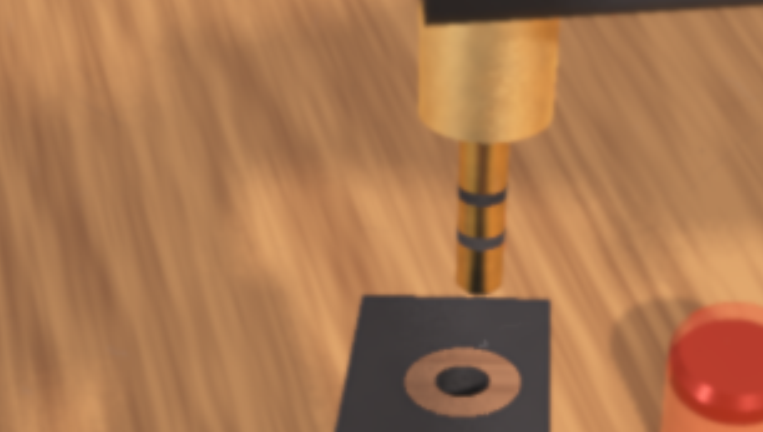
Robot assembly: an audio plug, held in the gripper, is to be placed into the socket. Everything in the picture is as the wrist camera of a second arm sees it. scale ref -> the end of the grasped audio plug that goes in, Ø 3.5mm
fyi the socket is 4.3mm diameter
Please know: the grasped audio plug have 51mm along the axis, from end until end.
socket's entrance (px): x=462, y=381
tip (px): x=478, y=286
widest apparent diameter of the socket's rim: 56 px
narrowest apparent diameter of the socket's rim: 32 px
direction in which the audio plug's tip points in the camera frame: [-0.02, 0.77, 0.64]
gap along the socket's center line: 7.3 mm
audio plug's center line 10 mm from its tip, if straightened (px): x=479, y=163
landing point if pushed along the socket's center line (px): x=478, y=367

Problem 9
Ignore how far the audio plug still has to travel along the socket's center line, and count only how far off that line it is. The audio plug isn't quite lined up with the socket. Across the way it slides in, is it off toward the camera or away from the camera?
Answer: away

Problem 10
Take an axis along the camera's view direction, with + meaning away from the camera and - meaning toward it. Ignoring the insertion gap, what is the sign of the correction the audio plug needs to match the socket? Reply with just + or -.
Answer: -

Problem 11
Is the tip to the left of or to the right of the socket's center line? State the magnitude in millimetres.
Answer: right, 1.2 mm

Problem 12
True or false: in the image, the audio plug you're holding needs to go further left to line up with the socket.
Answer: True
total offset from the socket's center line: 2.2 mm
